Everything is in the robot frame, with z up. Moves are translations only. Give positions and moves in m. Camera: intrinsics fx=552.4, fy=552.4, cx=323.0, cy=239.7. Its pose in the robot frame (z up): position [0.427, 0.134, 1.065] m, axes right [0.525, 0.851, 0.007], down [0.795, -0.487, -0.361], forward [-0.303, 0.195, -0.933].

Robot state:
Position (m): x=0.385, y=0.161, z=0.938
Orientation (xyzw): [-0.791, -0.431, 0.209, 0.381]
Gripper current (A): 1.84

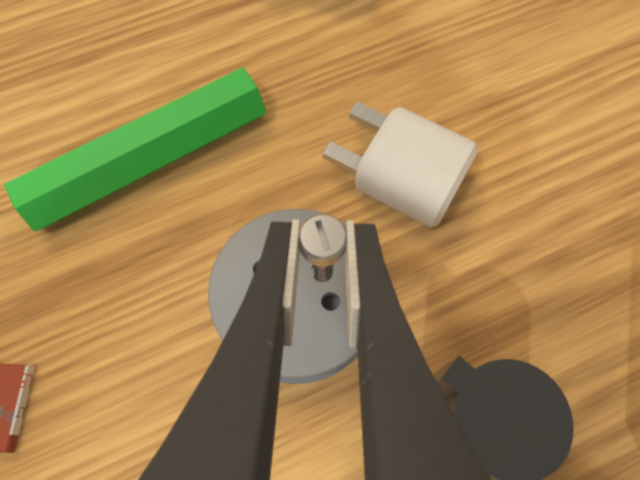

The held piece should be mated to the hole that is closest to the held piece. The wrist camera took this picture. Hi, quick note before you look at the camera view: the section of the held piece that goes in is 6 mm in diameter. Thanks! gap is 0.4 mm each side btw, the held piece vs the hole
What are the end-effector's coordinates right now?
x=0.385, y=0.161, z=0.938
